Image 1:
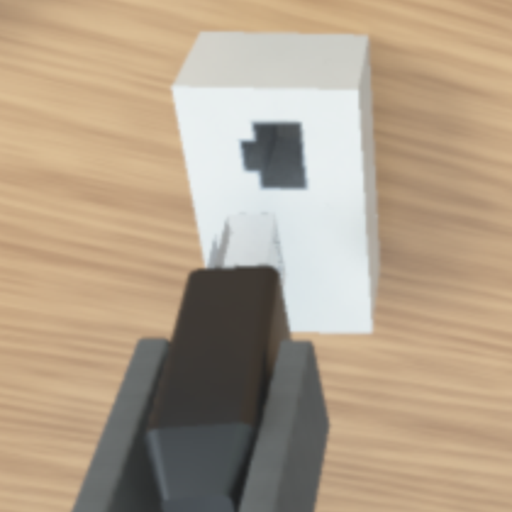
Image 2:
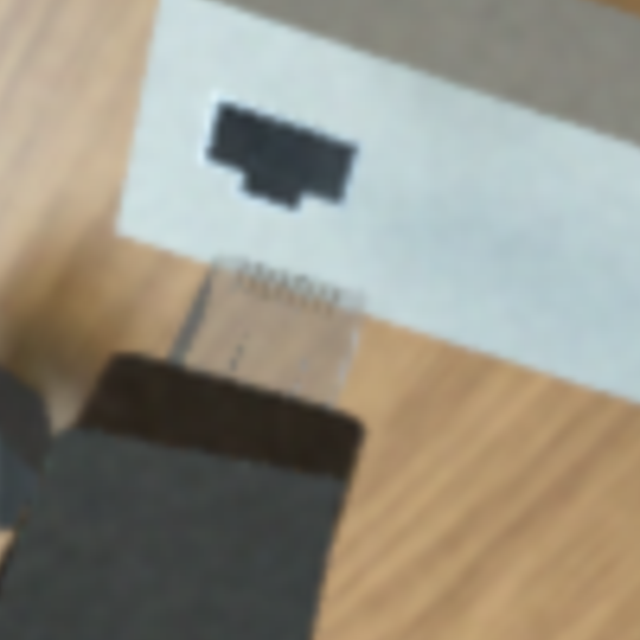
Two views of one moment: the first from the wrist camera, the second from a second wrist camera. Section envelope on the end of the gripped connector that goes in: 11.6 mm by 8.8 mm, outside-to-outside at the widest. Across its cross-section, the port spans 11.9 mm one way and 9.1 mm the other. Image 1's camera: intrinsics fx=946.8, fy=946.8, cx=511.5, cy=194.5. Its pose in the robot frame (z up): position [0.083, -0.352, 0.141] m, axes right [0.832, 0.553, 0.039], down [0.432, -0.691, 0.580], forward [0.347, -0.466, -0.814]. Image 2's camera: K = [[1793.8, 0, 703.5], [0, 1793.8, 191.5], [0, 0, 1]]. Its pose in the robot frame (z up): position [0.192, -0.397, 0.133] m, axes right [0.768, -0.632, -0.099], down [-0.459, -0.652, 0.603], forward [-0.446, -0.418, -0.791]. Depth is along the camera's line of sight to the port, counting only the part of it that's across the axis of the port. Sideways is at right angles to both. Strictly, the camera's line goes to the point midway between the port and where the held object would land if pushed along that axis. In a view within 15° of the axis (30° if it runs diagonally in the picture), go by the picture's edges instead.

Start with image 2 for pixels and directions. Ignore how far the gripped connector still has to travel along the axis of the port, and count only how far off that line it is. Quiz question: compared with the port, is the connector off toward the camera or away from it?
Away from it

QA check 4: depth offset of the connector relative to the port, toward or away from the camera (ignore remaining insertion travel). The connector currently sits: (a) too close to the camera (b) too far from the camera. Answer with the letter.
b
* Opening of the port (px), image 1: (280, 156)
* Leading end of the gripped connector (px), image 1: (257, 244)
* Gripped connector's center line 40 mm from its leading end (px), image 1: (214, 474)
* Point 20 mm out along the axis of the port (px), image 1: (256, 237)
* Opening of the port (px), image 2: (280, 152)
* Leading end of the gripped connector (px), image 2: (287, 304)
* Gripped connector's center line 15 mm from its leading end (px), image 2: (230, 436)
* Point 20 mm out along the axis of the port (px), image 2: (202, 312)
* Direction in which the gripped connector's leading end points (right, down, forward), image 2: [0.07, -0.56, 0.83]
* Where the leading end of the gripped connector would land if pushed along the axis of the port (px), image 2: (338, 185)
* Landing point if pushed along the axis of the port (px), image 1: (274, 184)

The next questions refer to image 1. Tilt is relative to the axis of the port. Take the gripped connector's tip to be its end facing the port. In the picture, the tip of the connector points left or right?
left
